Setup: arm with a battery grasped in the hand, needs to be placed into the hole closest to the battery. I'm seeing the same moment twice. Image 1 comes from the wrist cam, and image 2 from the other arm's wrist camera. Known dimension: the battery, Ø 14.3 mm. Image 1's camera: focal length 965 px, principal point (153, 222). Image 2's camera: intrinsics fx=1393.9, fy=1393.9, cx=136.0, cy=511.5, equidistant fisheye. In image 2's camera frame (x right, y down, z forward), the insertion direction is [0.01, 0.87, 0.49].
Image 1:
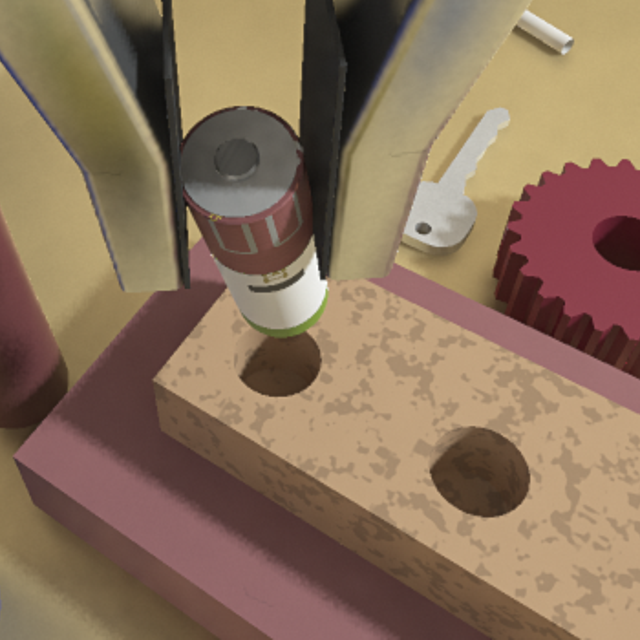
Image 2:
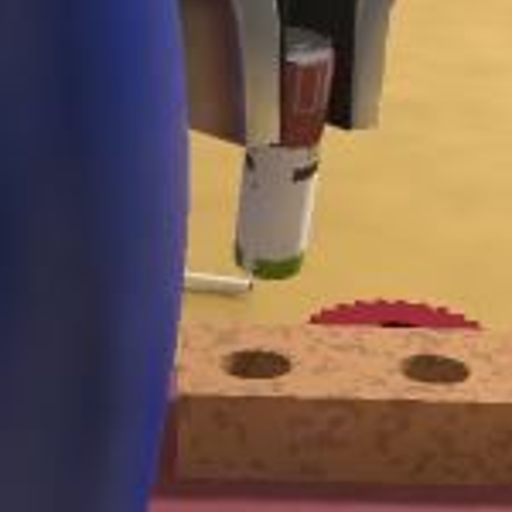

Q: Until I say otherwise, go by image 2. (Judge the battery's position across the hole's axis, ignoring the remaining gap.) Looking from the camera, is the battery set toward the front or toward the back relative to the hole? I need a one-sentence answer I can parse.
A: It is set toward the front.

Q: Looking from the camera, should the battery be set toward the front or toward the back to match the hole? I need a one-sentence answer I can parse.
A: It should be set toward the back.

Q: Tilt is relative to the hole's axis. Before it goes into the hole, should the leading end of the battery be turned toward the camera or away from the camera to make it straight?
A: toward

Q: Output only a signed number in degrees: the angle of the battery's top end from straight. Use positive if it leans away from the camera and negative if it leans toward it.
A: -19

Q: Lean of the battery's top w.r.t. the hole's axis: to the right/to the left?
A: Right

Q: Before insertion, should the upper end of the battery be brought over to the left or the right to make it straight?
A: left
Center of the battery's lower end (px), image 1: (281, 293)
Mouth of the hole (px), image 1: (276, 358)
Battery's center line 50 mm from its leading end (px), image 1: (237, 162)
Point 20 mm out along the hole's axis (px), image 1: (278, 293)
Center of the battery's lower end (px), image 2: (268, 259)
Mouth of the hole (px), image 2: (255, 364)
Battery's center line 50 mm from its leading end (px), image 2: (296, 44)
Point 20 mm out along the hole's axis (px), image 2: (257, 274)
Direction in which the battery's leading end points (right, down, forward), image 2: [-0.04, 0.66, 0.75]
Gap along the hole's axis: 24.2 mm
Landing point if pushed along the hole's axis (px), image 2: (264, 369)
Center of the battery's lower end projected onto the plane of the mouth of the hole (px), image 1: (279, 373)
